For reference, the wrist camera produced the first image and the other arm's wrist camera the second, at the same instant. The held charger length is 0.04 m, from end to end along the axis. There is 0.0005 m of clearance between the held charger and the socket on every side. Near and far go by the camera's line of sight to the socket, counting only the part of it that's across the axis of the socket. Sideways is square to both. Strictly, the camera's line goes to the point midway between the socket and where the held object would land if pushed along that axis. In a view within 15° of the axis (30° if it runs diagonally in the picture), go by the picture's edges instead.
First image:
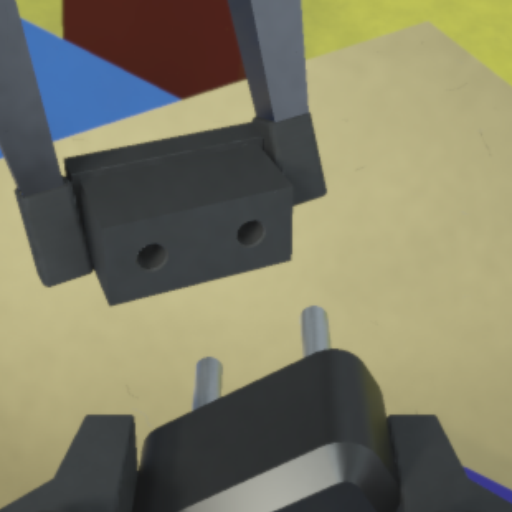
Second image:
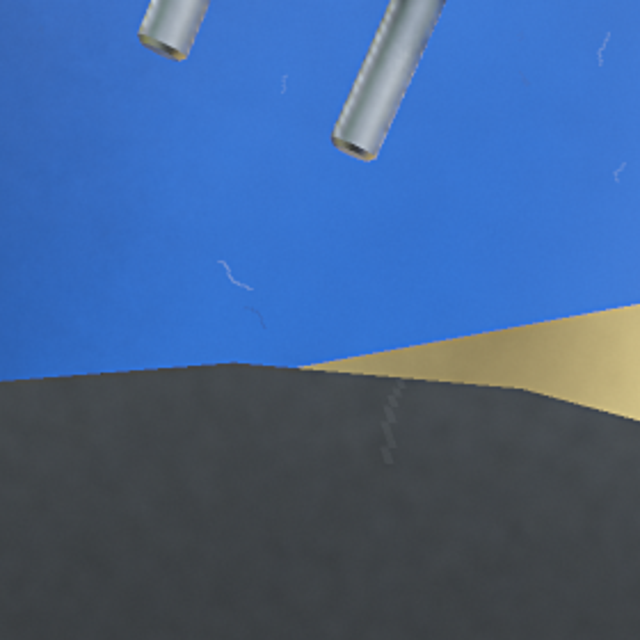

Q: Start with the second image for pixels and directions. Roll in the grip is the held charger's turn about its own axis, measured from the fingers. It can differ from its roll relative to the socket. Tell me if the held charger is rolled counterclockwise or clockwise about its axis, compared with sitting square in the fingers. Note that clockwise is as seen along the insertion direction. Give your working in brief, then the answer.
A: Across its leading end, its midline runs from [136, 40] to [369, 163]
Square in the fingers, that would run from [133, 48] to [385, 160]
So it's rolled about 30° counterclockwise
Answer: counterclockwise

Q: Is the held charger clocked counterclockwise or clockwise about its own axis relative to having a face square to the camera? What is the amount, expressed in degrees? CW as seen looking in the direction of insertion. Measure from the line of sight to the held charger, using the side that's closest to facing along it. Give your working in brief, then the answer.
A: Across its leading end, its midline runs from [136, 40] to [369, 163]
Square to the camera, that would run from [130, 44] to [383, 163]
So it's rolled about 21° counterclockwise
Answer: counterclockwise, 21 deg

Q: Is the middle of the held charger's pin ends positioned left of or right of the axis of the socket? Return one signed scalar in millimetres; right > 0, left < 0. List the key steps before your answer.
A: Leading end at [258, 104], socket at [245, 437]
Gap along the axis ≈ 27.7 mm
Pushed straight in, it lands at [245, 437]
Its miss has a component of 0.0 px right
Scale that way ≈ 11.83 px/mm
Offset = 0.0 / 11.83 = 0.0 mm
Answer: 0.0

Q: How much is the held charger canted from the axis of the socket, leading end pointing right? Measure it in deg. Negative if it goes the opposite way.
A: -22

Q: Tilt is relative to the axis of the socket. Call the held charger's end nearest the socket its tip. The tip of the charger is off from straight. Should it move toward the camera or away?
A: toward

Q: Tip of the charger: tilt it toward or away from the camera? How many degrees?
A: Toward, 7°

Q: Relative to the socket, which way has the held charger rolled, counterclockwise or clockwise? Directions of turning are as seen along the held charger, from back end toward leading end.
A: counterclockwise

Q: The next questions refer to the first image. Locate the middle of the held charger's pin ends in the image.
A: [260, 341]

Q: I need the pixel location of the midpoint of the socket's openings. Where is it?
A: [202, 245]

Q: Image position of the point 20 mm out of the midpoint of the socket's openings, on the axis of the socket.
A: [243, 311]

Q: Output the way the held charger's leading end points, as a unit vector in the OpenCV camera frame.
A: [0.00, -0.39, 0.92]

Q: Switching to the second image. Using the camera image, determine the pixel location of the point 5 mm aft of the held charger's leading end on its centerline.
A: [283, 46]

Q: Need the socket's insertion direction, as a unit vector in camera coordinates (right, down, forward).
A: [-0.04, 1.00, 0.06]

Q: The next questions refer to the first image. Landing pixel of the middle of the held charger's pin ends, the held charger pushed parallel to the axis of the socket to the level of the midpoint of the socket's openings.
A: [202, 245]

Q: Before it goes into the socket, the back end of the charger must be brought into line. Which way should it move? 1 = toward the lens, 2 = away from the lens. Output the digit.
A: 2

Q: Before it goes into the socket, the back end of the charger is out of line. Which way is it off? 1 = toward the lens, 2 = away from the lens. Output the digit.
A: 1
